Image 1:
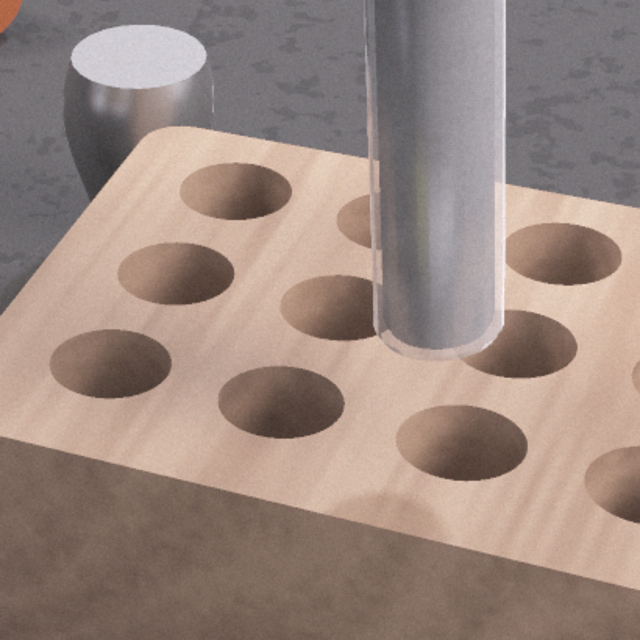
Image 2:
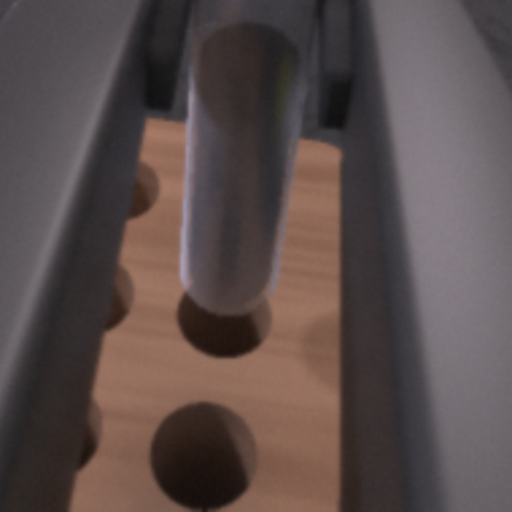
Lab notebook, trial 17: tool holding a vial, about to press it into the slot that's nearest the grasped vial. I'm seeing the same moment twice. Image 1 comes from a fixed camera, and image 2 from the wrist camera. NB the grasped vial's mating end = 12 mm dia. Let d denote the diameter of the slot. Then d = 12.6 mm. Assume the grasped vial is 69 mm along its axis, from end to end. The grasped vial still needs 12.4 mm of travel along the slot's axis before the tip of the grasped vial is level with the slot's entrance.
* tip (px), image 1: (438, 330)
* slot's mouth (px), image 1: (461, 442)
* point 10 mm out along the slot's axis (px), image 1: (470, 357)
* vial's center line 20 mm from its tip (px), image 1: (436, 142)
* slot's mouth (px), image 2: (224, 314)
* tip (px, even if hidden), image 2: (229, 273)
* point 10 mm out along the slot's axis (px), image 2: (229, 264)
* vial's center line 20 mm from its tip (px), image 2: (239, 171)
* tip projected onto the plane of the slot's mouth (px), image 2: (222, 336)
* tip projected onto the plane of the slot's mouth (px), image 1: (428, 436)
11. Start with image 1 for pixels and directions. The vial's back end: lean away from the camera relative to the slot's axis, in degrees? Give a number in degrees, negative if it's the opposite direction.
1
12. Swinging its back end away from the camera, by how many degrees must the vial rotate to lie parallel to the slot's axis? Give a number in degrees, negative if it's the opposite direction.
-1
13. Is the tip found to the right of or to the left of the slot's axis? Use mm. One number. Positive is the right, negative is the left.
-3.2
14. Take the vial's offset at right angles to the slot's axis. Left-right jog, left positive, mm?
-3.2 mm
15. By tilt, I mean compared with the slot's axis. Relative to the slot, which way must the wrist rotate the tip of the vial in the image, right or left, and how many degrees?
Left, 5 degrees
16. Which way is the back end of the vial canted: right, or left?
It's canted left.
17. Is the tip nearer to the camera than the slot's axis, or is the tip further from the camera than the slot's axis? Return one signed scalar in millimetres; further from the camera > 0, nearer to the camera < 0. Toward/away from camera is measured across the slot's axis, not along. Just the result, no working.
0.5
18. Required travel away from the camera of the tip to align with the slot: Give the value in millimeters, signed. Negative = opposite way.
-0.5
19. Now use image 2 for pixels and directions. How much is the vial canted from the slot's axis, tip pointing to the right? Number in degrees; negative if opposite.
0
